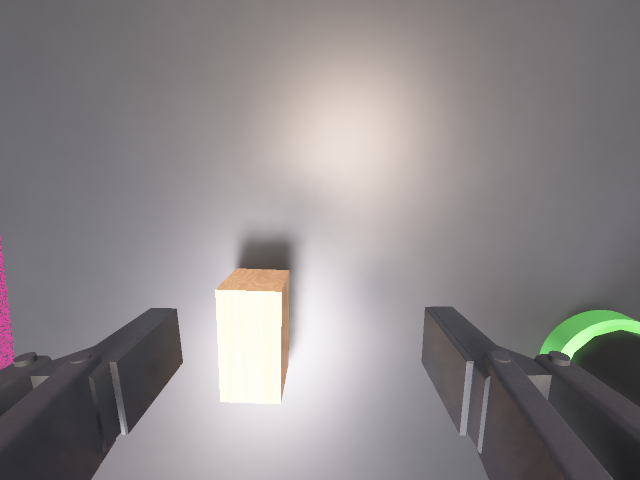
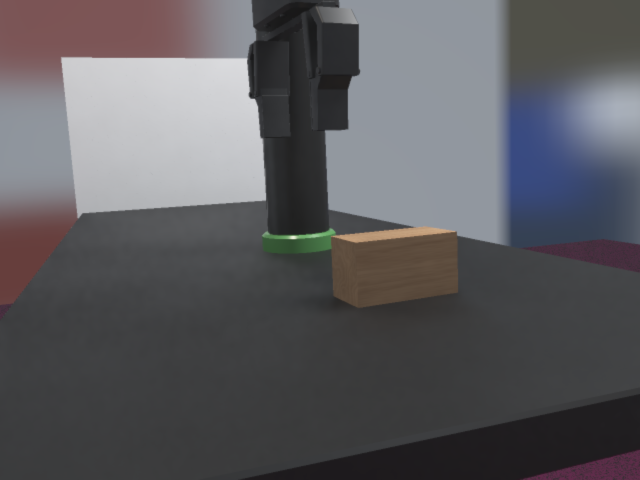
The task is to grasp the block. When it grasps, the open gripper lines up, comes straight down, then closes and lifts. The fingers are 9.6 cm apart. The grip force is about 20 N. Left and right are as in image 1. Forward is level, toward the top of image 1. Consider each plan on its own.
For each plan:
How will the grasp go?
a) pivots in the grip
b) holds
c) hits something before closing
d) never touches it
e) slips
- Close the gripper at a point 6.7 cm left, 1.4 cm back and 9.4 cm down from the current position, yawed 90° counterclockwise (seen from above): c
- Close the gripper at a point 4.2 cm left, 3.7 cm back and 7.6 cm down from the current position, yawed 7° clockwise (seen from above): d
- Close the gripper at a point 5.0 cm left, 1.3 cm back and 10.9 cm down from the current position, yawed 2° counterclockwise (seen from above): b
